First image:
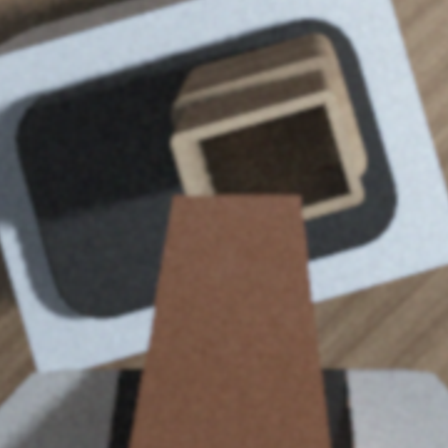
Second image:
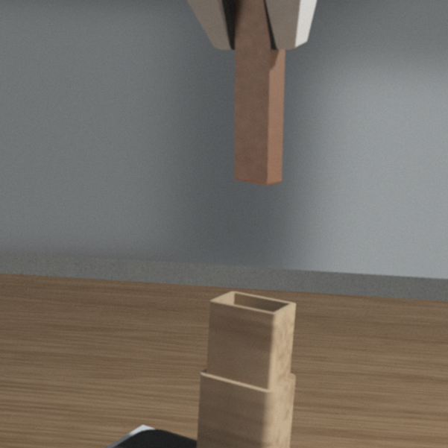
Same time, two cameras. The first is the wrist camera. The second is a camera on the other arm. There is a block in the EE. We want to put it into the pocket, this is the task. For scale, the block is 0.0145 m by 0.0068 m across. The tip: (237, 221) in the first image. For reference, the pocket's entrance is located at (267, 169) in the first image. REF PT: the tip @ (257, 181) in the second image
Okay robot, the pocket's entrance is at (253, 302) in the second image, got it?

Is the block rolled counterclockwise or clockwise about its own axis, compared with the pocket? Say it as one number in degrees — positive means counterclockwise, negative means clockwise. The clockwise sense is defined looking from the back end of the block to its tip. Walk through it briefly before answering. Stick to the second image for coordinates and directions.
Across its tip, its midline runs from (243, 179) to (272, 184)
Matched to the pocket, that would run from (239, 179) to (275, 183)
So it's rolled about 16° clockwise
Final answer: -16

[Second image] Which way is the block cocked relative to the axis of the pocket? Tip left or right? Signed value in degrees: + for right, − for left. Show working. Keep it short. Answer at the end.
Tip at (257, 181)
50 mm back along its center line: (260, 17)
If it were straight, that would be at (268, 18)
The difference has a component of 8.3 px left
At about 3.29 px/mm, that's 8.3 / 3.29 = 2.5 mm
Its back end leans asin(2.5 / 50) = 3° that way, so its tip points right
Final answer: 3

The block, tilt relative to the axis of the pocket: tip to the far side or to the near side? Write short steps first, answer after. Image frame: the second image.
If it were straight, the block would be seen about 84° from end-on
It's seen about 79° from end-on
Its back end leans 84 - 79 = 5° to the near side, so its tip points to the far side
Final answer: far side

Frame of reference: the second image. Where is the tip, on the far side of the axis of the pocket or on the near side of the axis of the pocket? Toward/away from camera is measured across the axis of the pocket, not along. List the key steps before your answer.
Tip at (257, 181), pocket at (253, 302)
Gap along the axis ≈ 39.7 mm
Pushed straight in, it lands at (249, 299)
Its miss has a component of 2.7 px to the far side
Scale that way ≈ 0.78 px/mm
Offset = 2.7 / 0.78 = 3.5 mm
Final answer: far side
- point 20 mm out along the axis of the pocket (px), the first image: (266, 199)
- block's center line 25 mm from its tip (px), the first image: (235, 307)
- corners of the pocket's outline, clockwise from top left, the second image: (215, 300), (234, 292), (290, 303), (273, 312)
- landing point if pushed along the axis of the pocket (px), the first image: (245, 157)

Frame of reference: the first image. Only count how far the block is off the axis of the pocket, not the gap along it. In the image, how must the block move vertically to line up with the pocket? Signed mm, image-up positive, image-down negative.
-1.7 mm

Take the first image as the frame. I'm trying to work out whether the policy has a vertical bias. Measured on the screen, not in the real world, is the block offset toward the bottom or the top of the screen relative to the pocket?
Top
